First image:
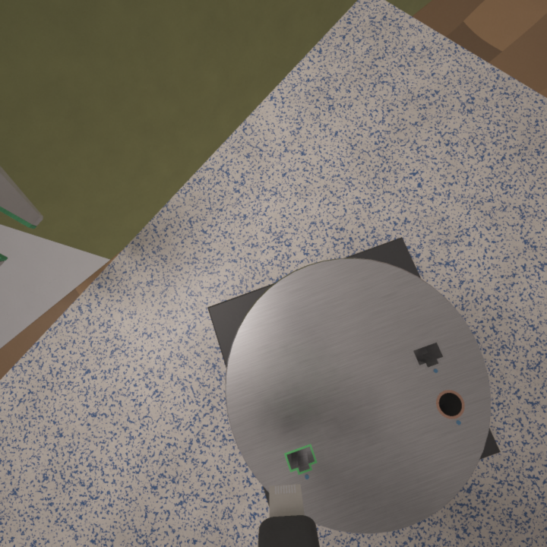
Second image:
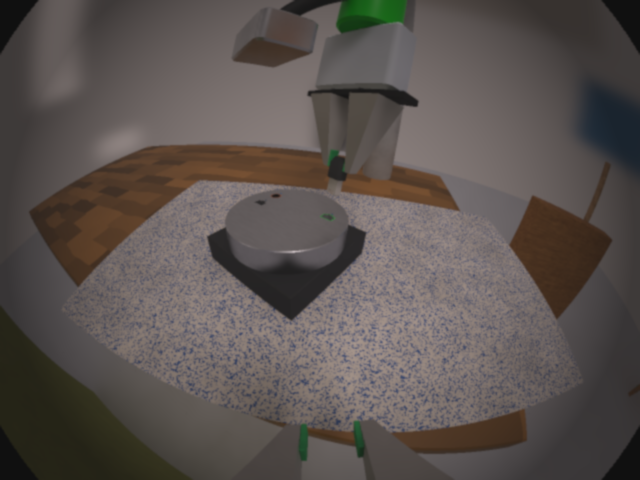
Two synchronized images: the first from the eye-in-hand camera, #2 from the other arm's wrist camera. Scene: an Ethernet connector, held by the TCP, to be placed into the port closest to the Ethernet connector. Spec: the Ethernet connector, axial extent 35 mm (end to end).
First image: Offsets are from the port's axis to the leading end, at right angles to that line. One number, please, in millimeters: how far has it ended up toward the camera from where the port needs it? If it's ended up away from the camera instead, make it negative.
+1.6 mm

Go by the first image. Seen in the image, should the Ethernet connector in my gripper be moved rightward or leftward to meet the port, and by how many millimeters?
Rightward, 6.7 mm

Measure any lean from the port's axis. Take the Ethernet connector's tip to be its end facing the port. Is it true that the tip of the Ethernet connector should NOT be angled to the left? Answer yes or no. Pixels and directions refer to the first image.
yes

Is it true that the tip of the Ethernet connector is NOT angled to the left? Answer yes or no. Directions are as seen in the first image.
no

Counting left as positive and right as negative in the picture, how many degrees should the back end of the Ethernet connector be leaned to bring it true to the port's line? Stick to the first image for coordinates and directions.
3.6°

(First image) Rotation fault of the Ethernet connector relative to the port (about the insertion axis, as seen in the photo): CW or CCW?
CW

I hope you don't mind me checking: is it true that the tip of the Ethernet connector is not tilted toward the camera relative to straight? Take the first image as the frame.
No
